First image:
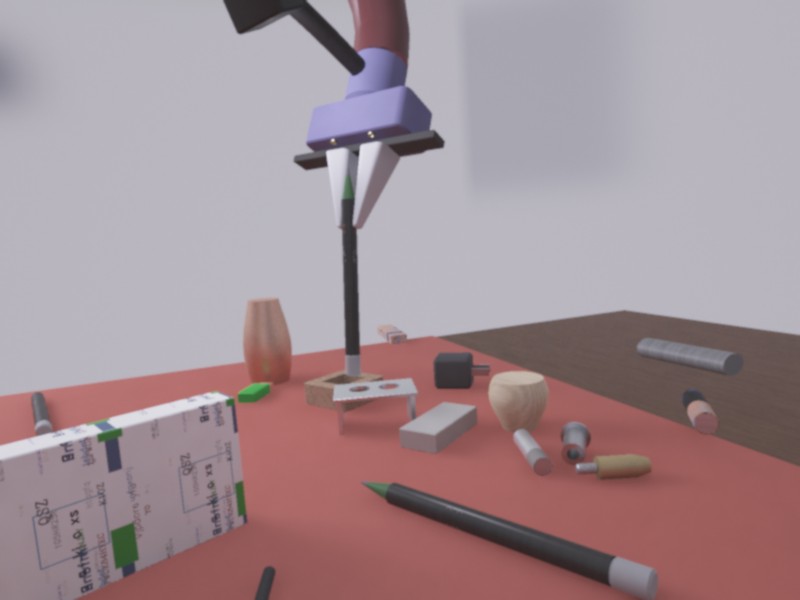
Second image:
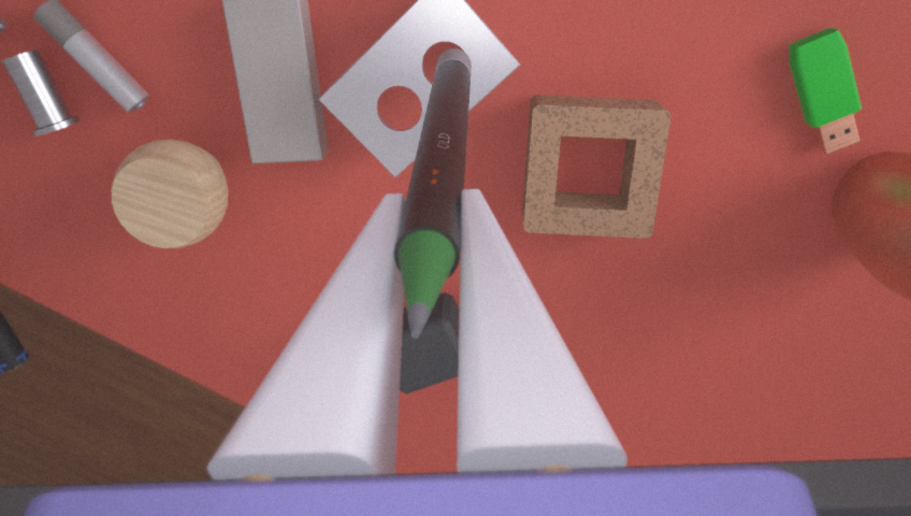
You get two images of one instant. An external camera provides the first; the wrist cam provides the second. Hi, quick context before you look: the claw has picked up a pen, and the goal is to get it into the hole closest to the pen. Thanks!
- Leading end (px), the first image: [353, 375]
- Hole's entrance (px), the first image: [359, 388]
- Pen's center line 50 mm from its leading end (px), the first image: [351, 305]
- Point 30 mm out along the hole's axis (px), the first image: [356, 348]
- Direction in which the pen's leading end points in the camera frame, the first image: [0.02, 1.00, 0.05]
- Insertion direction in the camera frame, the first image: [0.07, 0.99, 0.12]
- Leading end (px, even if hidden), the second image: [454, 65]
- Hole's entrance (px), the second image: [445, 65]
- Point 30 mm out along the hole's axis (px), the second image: [439, 82]
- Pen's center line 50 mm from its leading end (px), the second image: [447, 114]
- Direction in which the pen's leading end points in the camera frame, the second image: [0.03, -0.48, 0.88]
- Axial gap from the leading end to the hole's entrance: 10.3 mm
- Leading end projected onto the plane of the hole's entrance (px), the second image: [455, 60]
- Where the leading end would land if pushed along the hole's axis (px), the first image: [354, 388]
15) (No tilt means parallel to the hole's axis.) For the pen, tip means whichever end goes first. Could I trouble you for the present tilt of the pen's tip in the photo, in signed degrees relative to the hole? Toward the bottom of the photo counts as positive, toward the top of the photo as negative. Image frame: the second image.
-5°
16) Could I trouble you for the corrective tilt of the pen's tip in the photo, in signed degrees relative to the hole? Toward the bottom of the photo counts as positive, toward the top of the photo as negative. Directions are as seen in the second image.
+5°
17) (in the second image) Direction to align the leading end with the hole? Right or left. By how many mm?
Left, 3.5 mm
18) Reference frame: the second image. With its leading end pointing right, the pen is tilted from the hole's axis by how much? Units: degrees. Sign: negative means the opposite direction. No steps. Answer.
-1
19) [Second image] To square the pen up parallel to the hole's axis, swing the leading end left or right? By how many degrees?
Right, 1 deg
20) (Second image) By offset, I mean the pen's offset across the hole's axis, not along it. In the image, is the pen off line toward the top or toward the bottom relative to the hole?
Toward the top
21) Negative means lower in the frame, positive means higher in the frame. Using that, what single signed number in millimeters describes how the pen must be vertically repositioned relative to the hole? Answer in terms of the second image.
-1.7 mm
